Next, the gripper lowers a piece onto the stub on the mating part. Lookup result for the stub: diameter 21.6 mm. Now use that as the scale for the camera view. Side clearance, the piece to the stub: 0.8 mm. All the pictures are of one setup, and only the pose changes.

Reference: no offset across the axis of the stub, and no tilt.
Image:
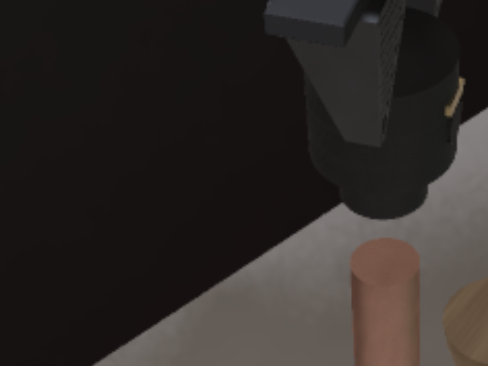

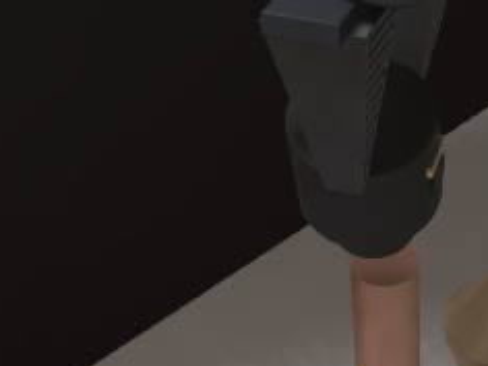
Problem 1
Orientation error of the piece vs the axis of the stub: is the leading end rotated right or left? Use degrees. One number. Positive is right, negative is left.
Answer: 3
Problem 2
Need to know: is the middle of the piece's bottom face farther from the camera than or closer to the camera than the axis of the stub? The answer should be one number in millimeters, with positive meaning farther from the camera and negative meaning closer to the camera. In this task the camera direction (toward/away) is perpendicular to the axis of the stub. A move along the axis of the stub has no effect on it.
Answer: 1.9
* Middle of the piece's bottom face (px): x=374, y=223
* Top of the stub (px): x=385, y=261

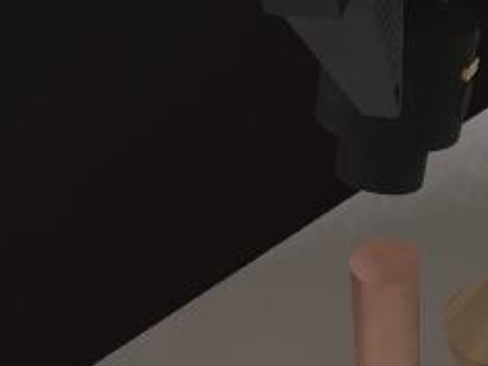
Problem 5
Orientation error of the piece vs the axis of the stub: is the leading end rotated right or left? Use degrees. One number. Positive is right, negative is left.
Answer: -10
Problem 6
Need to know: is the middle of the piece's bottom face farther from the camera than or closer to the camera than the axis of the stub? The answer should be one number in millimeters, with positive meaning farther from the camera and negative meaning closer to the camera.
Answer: 2.2
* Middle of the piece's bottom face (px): x=378, y=177
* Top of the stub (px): x=385, y=261

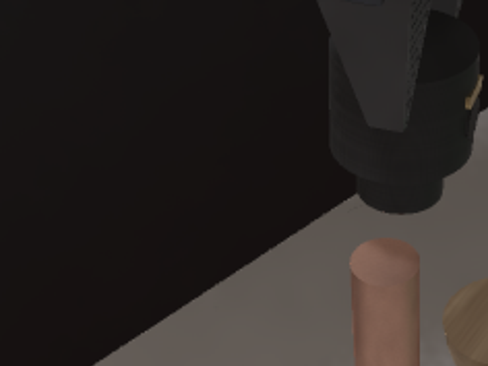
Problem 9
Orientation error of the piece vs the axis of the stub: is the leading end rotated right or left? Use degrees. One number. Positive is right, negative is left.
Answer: -2
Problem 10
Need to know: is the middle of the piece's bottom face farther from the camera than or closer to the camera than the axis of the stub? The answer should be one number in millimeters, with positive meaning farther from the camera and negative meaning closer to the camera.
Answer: 9.0
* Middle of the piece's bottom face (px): x=399, y=189
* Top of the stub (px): x=385, y=261

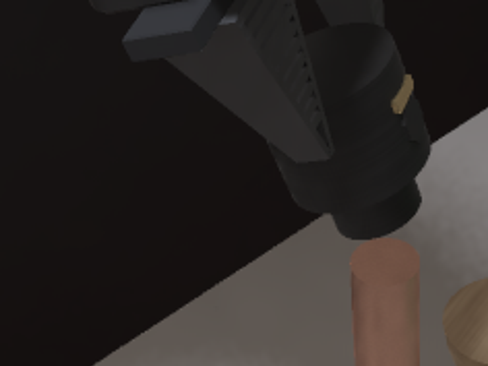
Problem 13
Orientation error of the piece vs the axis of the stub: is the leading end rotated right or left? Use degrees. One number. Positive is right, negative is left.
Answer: 18
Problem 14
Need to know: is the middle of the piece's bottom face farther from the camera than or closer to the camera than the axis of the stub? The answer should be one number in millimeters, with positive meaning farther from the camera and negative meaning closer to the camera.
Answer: -10.4
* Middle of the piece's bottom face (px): x=379, y=211
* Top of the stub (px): x=385, y=261

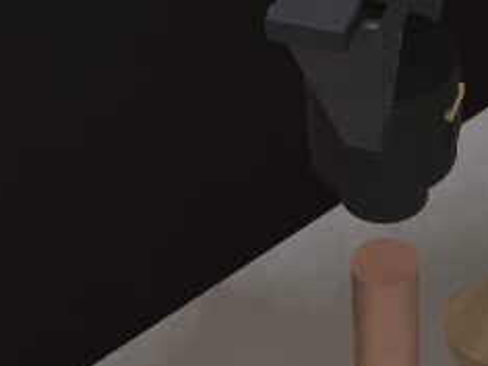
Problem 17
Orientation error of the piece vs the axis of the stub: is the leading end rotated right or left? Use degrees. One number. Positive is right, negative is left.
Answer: 0
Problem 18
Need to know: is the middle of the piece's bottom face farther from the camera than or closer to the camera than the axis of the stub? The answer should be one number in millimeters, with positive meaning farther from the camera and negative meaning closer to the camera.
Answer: -0.2
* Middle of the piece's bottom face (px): x=384, y=194
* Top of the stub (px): x=385, y=261

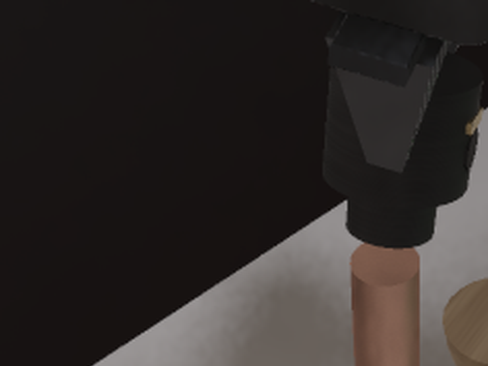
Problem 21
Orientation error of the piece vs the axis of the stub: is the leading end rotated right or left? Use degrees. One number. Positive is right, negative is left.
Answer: -7
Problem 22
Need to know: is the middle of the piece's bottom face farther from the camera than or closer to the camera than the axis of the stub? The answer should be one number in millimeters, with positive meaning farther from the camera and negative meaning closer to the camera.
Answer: -9.0
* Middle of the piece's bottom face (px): x=389, y=229
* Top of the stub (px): x=385, y=261

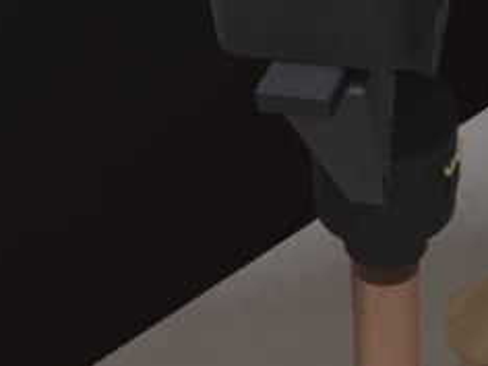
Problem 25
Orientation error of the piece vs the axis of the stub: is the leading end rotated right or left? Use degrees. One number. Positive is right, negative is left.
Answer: 0
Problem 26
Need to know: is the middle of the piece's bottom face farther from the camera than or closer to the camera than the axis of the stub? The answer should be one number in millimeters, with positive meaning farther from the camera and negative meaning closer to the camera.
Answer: 2.3
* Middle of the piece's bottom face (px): x=386, y=242
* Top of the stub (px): x=385, y=261
